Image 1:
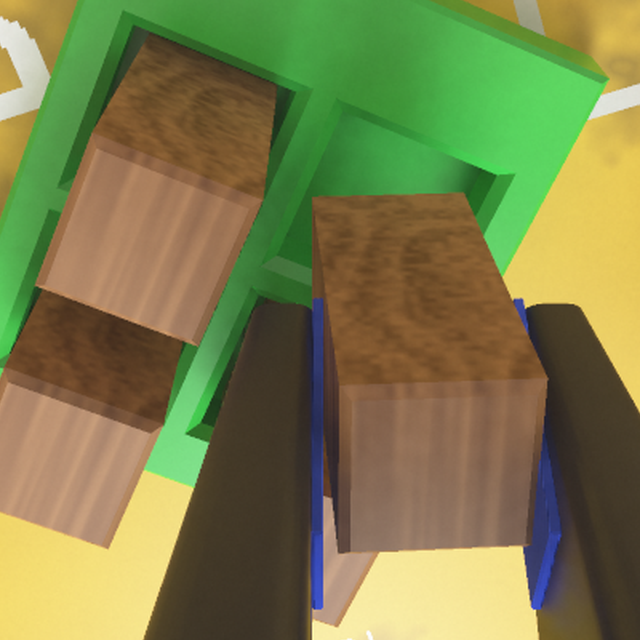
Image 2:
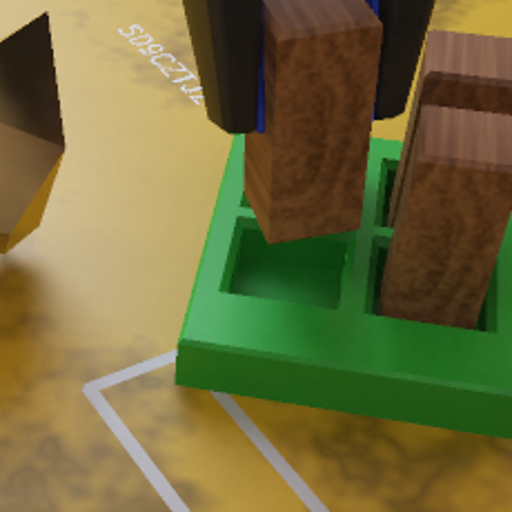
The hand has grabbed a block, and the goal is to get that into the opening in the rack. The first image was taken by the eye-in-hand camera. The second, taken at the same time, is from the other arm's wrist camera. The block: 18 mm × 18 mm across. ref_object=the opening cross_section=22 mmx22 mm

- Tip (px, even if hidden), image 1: x=385, y=259
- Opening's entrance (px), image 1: x=386, y=220
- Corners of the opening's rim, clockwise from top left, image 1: x=342, y=114, x=499, y=179, x=426, y=319, x=276, y=260
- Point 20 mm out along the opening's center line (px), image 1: x=394, y=287
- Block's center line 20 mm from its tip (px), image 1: x=407, y=342
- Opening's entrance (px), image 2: x=290, y=261
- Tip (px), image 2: x=300, y=213
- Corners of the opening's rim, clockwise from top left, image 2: x=243, y=221, x=349, y=236, x=339, y=304, x=227, y=287
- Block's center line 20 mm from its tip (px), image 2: x=306, y=123
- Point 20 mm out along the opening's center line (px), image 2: x=302, y=178
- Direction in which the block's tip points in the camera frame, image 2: [0.06, 0.68, 0.73]
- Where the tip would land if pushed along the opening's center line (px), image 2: x=292, y=260
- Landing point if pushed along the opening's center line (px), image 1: x=381, y=222
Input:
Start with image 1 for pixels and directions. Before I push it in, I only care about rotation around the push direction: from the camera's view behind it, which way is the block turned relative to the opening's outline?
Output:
Counterclockwise
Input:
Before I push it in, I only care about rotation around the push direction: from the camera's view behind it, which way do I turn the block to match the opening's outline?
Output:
Clockwise
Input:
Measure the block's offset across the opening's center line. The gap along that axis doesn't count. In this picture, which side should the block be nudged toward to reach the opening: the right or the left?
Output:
It should be nudged toward the right.
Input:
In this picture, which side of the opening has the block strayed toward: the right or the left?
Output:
It has strayed toward the left.
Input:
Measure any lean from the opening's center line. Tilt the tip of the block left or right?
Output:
Right
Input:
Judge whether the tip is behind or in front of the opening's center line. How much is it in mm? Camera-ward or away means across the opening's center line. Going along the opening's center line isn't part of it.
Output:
0.2 mm behind
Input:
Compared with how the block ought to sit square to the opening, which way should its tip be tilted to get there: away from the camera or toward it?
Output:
Away from the camera
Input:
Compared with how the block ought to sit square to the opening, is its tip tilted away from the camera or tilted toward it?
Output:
Toward it
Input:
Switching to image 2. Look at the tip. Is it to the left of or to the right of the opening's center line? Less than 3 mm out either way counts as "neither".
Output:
neither
